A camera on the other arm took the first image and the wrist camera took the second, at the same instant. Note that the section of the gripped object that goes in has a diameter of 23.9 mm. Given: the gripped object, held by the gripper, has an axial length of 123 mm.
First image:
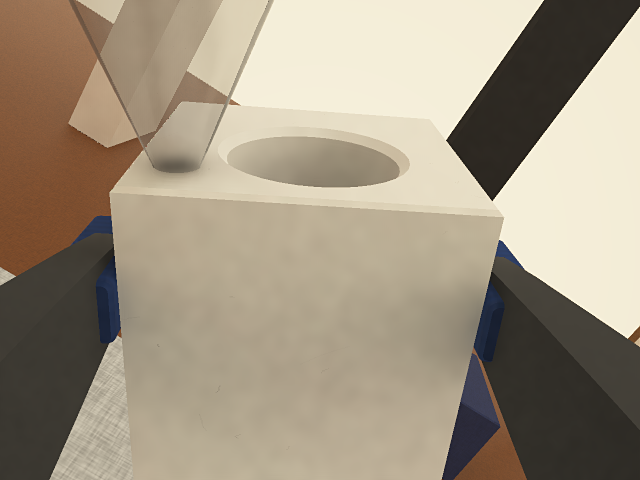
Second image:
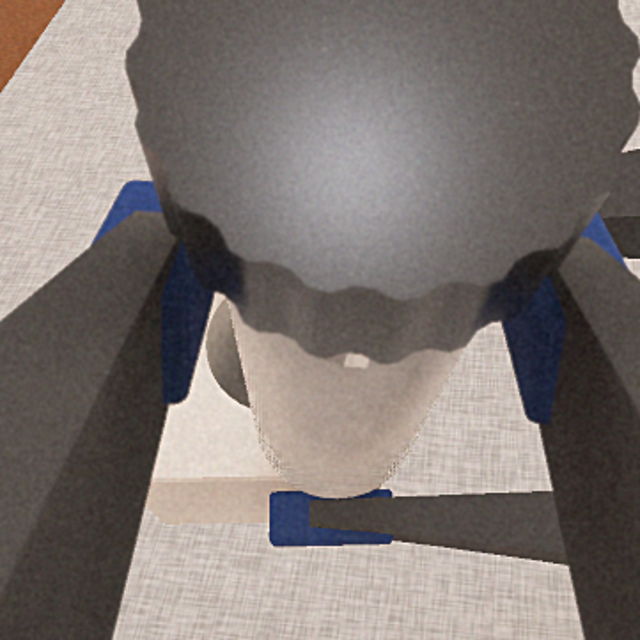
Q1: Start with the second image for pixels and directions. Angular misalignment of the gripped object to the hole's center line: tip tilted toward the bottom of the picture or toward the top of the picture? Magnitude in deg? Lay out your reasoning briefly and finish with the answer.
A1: Tip at (332, 442)
50 mm back along its center line: (343, 367)
If it were straight, that would be at (343, 367)
The difference has a component of 0.0 px toward the bottom of the picture
At about 8.0 px/mm, that's 0.0 / 8.0 = 0.0 mm
Its back end leans asin(0.0 / 50) = 0° that way
=> 0°
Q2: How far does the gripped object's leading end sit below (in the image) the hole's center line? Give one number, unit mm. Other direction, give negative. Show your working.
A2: Tip at (332, 442), hole at (276, 340)
Gap along the axis ≈ 0.2 mm
Pushed straight in, it lands at (332, 442)
Its miss has a component of 101.0 px toward the bottom of the picture
Scale that way ≈ 5.82 px/mm
Offset = 101.0 / 5.82 = 17.4 mm
=> 17.4
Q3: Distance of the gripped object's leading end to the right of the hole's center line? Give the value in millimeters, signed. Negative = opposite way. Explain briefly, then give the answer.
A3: Tip at (332, 442), hole at (276, 340)
Gap along the axis ≈ 0.2 mm
Pushed straight in, it lands at (332, 442)
Its miss has a component of 57.6 px to the right
Scale that way ≈ 5.91 px/mm
Offset = 57.6 / 5.91 = 9.7 mm
=> 9.7
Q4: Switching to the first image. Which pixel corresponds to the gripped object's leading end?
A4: (176, 164)
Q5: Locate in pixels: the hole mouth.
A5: (314, 152)
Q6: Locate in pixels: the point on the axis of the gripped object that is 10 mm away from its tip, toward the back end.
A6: (174, 84)
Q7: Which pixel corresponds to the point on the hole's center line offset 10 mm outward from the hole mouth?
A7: (320, 81)
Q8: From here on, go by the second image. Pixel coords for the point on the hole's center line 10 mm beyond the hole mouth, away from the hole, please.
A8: (275, 324)
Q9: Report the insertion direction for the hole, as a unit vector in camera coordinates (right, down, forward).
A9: [-0.05, 0.37, 0.93]
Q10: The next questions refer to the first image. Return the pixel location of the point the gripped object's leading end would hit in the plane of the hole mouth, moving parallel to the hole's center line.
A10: (176, 166)
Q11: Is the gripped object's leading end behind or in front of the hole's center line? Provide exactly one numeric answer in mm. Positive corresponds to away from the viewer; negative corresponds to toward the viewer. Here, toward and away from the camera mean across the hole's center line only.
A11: -8.1
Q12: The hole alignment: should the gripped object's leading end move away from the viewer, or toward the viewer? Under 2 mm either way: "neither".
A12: away
